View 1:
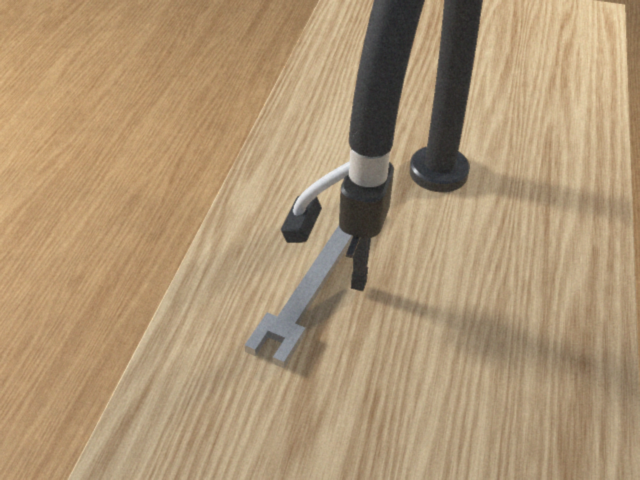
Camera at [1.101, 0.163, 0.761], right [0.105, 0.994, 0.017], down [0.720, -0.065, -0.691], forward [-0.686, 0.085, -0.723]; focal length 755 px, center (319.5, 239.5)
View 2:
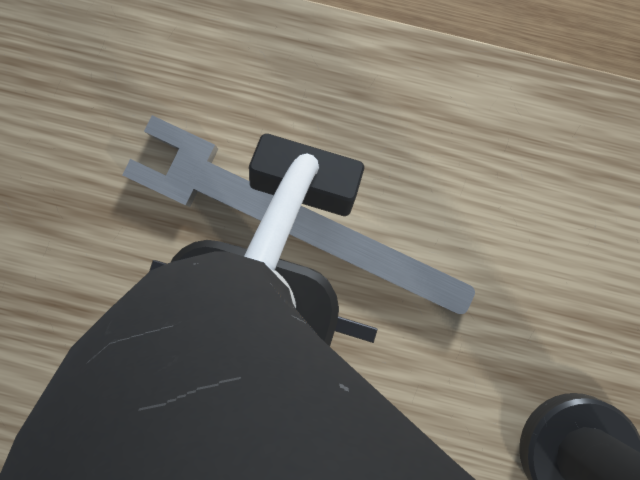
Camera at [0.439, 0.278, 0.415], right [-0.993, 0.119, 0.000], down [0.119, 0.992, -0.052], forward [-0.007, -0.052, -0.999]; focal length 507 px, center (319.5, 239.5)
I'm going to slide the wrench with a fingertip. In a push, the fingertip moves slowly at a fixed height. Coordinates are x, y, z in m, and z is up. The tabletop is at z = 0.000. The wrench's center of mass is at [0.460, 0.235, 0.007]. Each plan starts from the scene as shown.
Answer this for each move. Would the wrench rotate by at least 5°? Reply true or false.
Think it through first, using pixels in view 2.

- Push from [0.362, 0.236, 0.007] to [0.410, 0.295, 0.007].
Center of mass: [287, 216]
Path: [408, 203] to [358, 282]
Looking along the push, its line passes 0.076 m left of the center of mass.
Pushing on the left turns it clockwise.
Answer: true

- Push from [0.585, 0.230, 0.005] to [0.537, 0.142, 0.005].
Center of mass: [287, 216]
Path: [135, 228] to [181, 115]
Looking along the push, its line passes 0.112 m left of the center of mass.
Pushing on the left turns it clockwise.
Answer: true

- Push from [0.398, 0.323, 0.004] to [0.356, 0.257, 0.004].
Center of mass: [287, 216]
Path: [377, 316] to [418, 228]
Looking along the push, its line passes 0.100 m right of the center of mass.
Pushing on the right turns it counterclockwise.
Answer: true
